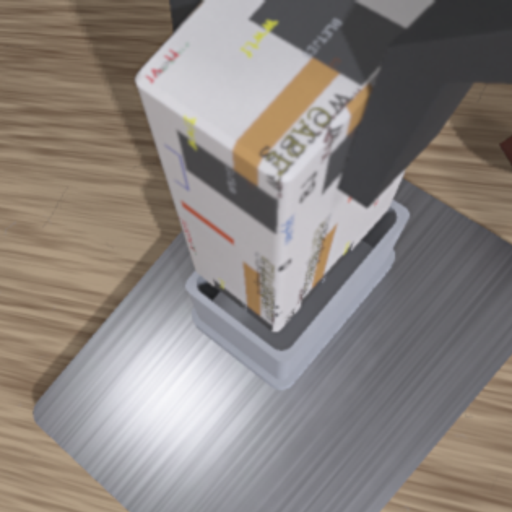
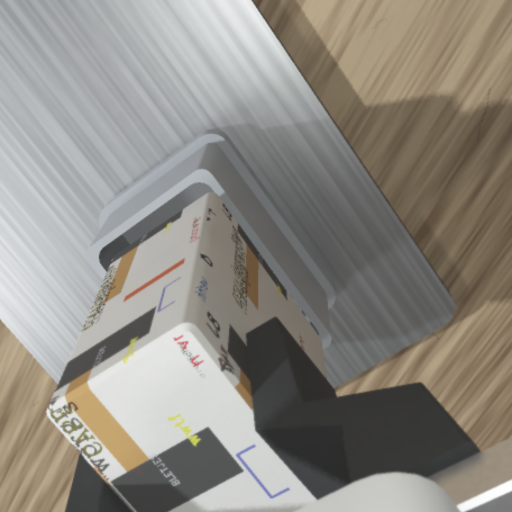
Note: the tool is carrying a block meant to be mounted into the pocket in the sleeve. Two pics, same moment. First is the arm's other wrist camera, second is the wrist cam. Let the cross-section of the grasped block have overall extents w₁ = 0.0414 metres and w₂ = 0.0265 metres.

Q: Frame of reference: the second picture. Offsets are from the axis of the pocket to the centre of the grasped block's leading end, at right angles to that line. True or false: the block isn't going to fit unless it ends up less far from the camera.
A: False
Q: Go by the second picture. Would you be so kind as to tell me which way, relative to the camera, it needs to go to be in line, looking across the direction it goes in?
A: Away from the camera
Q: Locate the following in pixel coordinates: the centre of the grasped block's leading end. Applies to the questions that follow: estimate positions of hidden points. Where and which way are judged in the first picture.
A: (289, 239)
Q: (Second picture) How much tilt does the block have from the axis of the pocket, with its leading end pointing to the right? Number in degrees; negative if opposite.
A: -2
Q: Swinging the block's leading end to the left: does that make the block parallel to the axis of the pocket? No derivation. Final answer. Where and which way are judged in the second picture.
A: no
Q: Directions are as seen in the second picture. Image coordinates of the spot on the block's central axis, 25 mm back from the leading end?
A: (212, 356)
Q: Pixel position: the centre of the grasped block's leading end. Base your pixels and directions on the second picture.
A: (218, 300)
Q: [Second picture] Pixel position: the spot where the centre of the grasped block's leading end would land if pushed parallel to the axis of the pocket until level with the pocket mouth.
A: (219, 295)
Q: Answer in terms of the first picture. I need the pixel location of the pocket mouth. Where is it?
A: (294, 251)
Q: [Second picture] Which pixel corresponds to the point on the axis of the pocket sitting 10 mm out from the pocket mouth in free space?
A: (205, 317)
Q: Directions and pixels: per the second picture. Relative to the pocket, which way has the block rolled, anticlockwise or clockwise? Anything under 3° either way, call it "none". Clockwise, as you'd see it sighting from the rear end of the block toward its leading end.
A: none
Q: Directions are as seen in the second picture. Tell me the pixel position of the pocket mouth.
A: (209, 297)
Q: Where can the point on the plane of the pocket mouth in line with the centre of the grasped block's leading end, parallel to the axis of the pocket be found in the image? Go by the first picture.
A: (289, 243)
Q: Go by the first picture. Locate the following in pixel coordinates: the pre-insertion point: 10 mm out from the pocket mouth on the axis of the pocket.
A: (296, 232)
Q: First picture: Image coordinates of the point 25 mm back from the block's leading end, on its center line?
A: (295, 176)
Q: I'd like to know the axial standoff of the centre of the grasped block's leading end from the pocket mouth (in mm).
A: 3 mm
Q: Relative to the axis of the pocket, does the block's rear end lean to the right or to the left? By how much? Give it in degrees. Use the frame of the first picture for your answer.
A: 0°
